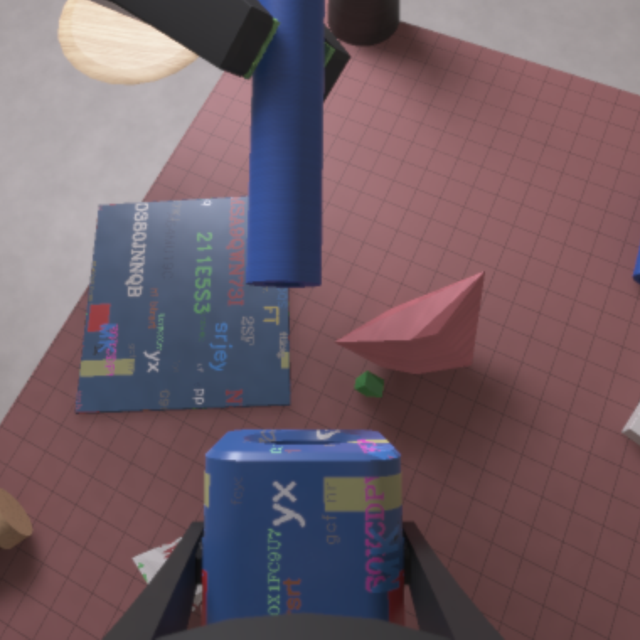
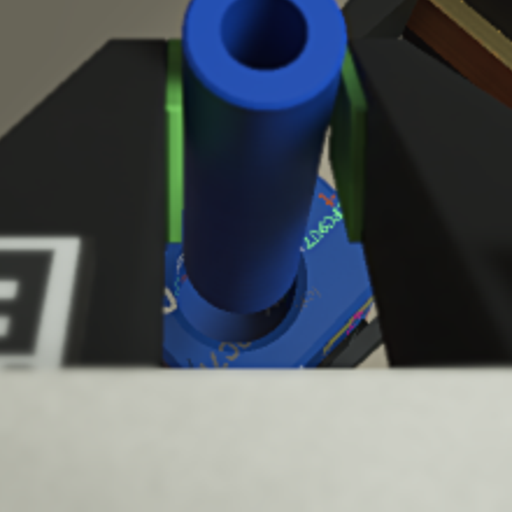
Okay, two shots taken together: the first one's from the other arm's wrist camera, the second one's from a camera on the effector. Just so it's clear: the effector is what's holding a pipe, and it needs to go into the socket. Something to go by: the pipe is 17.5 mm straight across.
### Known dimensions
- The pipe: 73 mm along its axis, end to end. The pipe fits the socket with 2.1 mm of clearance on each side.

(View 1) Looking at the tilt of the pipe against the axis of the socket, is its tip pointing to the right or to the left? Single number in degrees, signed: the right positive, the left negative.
-1

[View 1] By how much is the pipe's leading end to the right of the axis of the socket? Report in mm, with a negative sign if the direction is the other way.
-4.3

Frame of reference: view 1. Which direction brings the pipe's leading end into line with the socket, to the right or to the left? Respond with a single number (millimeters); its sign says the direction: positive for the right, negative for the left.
4.3

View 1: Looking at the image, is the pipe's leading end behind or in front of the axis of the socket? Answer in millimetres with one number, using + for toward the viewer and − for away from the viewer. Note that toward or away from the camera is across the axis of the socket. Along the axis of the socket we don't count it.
-4.6

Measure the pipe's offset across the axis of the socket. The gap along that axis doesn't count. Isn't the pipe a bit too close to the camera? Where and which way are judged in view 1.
No

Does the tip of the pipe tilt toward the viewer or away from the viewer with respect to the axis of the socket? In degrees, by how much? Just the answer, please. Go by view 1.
1 deg away
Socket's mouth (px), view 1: (302, 437)
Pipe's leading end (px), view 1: (283, 284)
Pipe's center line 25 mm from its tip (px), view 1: (285, 179)
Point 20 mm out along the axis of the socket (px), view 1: (302, 343)
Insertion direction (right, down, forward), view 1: [0.00, 0.98, -0.18]
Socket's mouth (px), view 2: (235, 275)
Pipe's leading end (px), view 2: (240, 254)
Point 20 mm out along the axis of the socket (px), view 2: (238, 240)
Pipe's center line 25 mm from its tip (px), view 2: (246, 194)
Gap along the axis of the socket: 33.6 mm
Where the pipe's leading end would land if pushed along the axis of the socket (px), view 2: (234, 312)
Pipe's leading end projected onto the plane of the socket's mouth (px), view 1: (283, 435)

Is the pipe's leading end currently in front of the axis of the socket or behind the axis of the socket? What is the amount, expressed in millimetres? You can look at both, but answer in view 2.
6.2 mm in front

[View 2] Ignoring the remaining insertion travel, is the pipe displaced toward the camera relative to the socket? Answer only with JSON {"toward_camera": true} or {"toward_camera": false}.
{"toward_camera": true}
